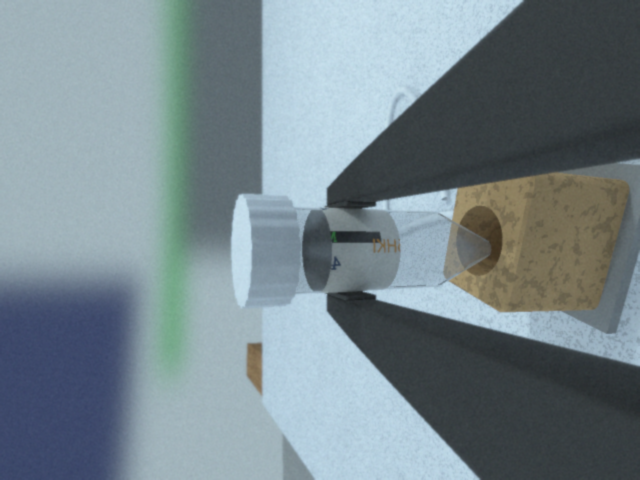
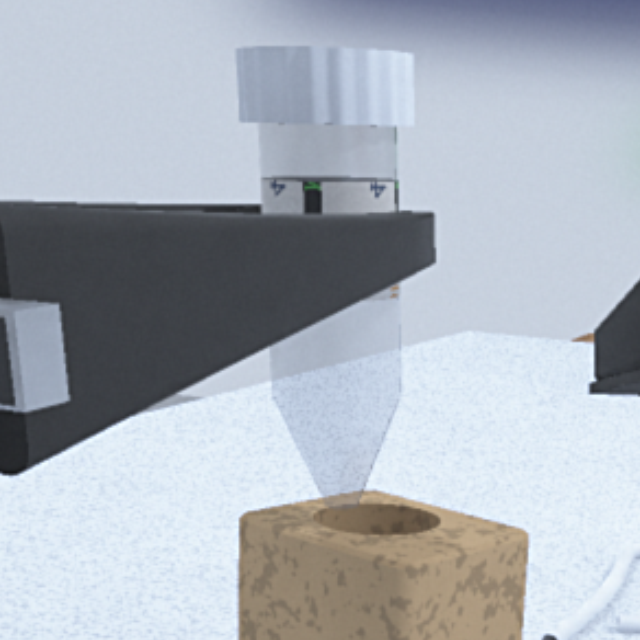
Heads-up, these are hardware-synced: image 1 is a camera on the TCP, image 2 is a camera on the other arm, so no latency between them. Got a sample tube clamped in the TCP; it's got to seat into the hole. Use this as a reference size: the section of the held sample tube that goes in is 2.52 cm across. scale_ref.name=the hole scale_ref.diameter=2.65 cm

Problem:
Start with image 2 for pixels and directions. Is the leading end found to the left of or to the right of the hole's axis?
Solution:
Left

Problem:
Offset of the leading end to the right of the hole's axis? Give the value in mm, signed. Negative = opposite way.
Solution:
-7.3

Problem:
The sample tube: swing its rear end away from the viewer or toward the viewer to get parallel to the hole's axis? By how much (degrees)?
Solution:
Away, 3 degrees

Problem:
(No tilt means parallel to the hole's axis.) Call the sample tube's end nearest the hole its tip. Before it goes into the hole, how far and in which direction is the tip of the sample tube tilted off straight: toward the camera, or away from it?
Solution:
3° away from the camera

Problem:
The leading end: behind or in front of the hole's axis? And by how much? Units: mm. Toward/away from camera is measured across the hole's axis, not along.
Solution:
In front, 6.5 mm

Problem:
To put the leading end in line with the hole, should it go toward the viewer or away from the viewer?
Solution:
Away

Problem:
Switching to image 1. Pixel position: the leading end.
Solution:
(484, 248)

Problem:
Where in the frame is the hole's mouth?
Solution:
(477, 240)

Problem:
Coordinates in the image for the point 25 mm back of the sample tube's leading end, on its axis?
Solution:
(424, 249)

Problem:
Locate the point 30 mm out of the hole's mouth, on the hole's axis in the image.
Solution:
(406, 238)

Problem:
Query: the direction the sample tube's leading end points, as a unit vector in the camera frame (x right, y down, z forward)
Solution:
[0.93, 0.00, 0.36]

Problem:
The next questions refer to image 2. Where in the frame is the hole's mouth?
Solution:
(377, 518)

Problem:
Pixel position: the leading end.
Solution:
(342, 504)

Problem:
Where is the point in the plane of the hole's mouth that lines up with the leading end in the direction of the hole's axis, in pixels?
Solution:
(341, 525)

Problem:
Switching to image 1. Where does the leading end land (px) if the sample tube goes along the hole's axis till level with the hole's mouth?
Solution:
(494, 248)

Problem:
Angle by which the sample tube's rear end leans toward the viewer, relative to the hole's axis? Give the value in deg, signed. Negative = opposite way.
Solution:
5

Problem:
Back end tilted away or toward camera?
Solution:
toward

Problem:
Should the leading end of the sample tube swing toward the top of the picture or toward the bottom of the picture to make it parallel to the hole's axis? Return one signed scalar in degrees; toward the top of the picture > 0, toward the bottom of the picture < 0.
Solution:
-1
